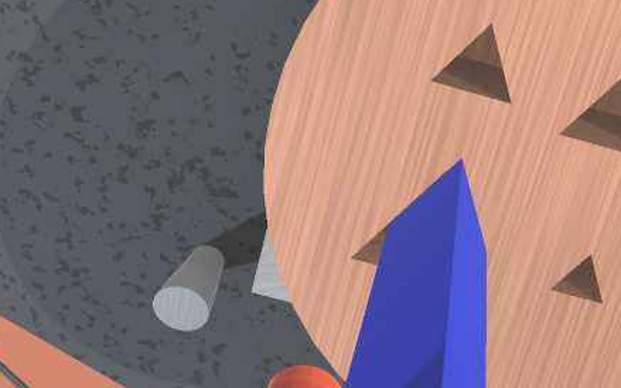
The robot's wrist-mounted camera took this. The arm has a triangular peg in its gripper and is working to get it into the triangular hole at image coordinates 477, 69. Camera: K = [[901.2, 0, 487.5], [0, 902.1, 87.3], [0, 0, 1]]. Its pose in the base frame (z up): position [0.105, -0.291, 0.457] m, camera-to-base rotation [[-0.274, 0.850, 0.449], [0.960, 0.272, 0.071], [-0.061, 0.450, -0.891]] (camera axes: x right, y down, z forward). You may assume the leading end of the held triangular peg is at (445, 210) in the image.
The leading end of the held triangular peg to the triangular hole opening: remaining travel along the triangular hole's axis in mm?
Unclear from nearly end-on: probably 38 to 61 mm. A side view would help.
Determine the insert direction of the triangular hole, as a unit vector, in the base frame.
[0.22, 0.00, -0.98]
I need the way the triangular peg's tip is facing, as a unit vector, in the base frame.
[0.22, 0.00, -0.97]
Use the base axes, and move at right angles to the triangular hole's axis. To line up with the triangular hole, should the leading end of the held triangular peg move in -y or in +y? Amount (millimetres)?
0.8 mm +y
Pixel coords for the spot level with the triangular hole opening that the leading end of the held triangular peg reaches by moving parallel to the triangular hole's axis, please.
(454, 137)
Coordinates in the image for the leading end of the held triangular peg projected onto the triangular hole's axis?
(475, 126)
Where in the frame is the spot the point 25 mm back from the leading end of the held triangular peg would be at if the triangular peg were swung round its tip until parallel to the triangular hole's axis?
(439, 266)
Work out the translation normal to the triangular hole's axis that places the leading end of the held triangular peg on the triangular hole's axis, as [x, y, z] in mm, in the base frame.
[-17.7, 0.8, -4.0]
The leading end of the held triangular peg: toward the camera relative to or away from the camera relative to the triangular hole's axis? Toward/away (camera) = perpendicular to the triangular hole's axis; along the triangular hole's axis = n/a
Away
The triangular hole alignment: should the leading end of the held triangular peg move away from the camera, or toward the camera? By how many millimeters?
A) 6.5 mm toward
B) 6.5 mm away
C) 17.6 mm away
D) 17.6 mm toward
D
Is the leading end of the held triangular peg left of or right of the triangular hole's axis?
Left
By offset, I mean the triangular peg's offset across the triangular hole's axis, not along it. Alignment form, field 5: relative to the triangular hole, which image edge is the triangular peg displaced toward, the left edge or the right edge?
Left edge
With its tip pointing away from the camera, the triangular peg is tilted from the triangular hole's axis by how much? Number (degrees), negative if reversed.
0.2
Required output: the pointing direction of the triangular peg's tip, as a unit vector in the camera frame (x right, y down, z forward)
[0.00, -0.25, 0.97]
